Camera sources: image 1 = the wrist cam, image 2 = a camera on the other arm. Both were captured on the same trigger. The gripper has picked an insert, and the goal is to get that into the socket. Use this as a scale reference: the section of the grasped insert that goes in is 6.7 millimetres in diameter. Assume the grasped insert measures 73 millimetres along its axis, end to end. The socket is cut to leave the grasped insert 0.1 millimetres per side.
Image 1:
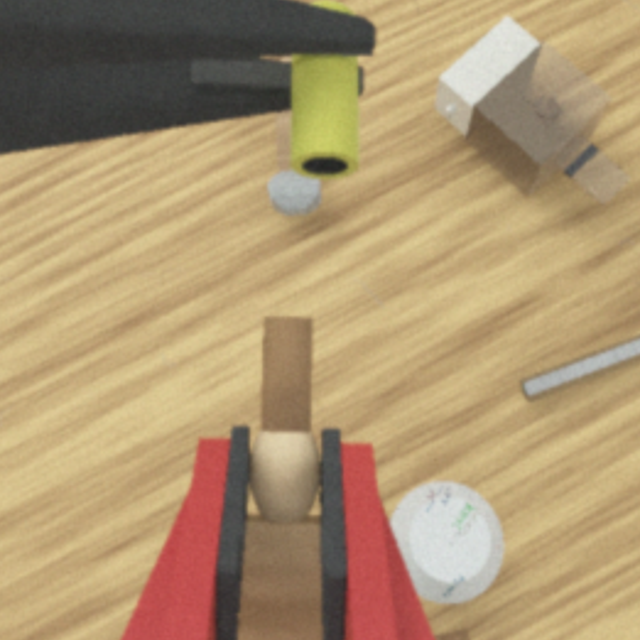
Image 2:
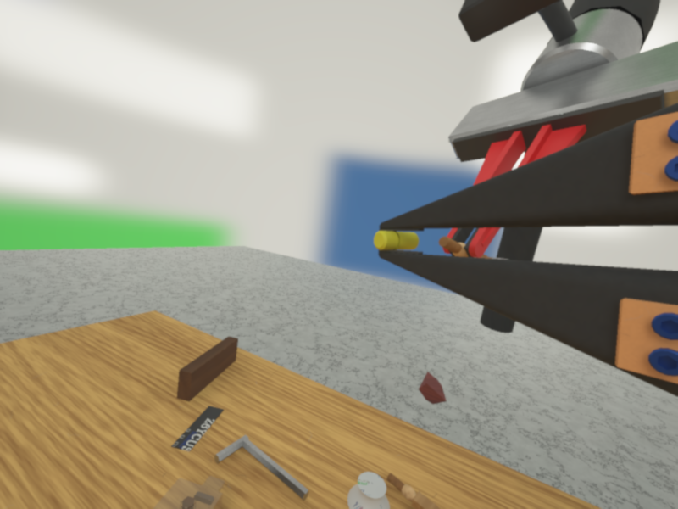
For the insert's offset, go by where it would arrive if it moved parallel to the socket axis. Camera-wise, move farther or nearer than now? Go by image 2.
Farther
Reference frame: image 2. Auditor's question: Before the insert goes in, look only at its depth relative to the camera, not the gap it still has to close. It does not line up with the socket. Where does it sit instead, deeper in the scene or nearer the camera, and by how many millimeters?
Nearer the camera, 4.9 mm
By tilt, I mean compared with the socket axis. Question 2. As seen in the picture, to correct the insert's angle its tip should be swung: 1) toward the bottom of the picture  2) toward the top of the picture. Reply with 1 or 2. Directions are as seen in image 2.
1
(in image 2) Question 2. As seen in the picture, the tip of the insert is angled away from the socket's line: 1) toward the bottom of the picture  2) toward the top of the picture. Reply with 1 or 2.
2
